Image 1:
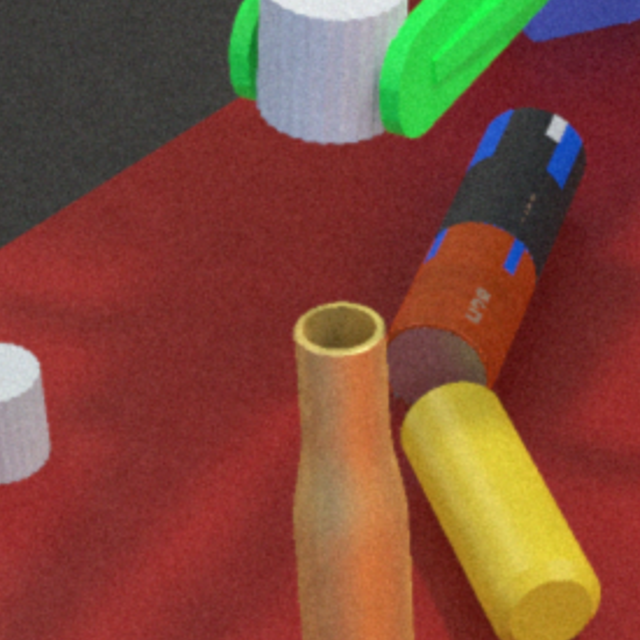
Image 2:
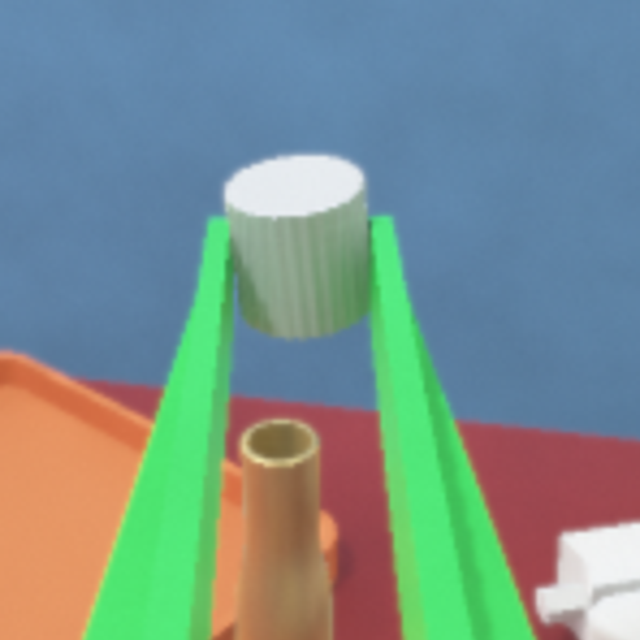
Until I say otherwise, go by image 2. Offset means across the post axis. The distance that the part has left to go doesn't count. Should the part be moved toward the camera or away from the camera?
away from the camera
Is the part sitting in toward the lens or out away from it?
in
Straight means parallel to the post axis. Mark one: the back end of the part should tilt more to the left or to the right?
right
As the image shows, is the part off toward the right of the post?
Yes
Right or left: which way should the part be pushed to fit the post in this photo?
It should be pushed to the left.
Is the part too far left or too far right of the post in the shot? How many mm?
Right, 3.7 mm
